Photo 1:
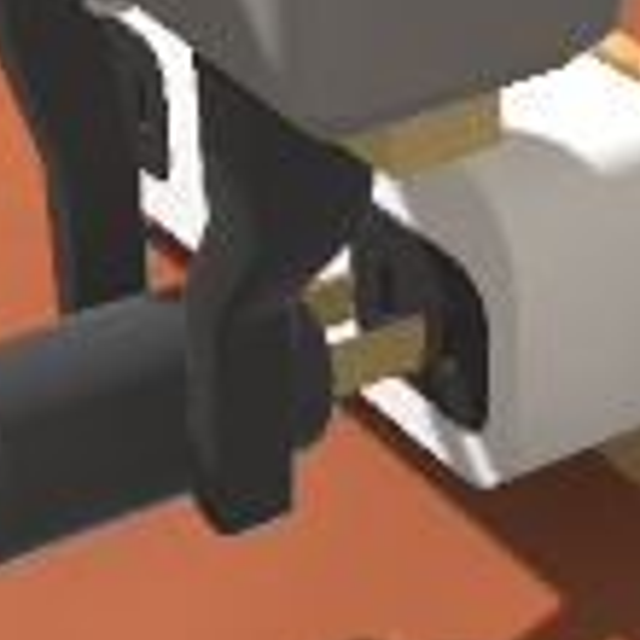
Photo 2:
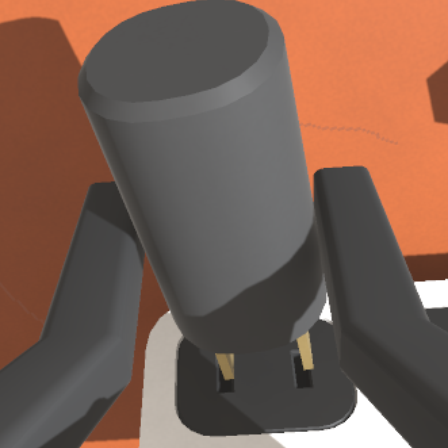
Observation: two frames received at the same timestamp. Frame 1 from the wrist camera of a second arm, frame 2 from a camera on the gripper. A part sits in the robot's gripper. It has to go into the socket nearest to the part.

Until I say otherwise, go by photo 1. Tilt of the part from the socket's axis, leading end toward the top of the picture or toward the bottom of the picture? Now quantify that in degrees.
Down, 1°

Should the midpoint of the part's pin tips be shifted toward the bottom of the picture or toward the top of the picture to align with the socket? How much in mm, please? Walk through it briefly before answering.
Leading end at (385, 317), socket at (416, 315)
Gap along the axis ≈ 3.7 mm
Pushed straight in, it lands at (411, 308)
Its miss has a component of 8.0 px toward the top of the picture
Scale that way ≈ 8.48 px/mm
Offset = 8.0 / 8.48 = 0.9 mm
Answer: Down, 0.9 mm

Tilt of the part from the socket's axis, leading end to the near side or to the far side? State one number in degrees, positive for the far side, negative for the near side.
+10
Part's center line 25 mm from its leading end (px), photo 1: (220, 373)
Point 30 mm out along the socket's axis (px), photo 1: (198, 393)
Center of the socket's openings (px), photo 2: (263, 370)
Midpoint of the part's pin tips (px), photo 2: (267, 358)
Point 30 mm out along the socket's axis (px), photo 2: (254, 235)
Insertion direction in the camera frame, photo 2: [0.09, 0.81, 0.59]
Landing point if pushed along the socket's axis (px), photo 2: (268, 372)

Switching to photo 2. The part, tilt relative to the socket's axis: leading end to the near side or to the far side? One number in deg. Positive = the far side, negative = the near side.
+7

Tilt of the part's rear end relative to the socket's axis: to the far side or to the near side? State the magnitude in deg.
Near side, 7°

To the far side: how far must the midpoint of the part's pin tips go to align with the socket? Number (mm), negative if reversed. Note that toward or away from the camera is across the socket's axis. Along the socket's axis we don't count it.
+0.5
